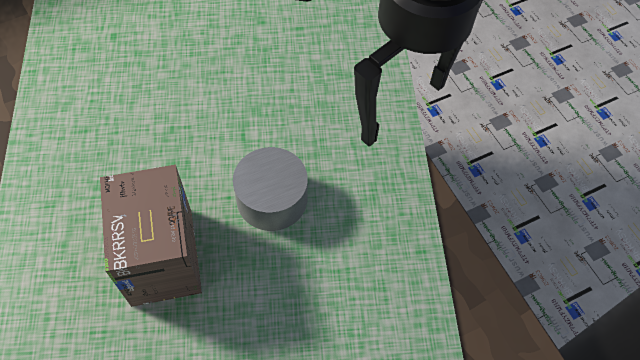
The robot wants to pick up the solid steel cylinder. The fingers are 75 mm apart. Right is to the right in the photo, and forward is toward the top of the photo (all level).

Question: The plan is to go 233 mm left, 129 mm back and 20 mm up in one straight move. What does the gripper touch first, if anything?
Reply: Nothing
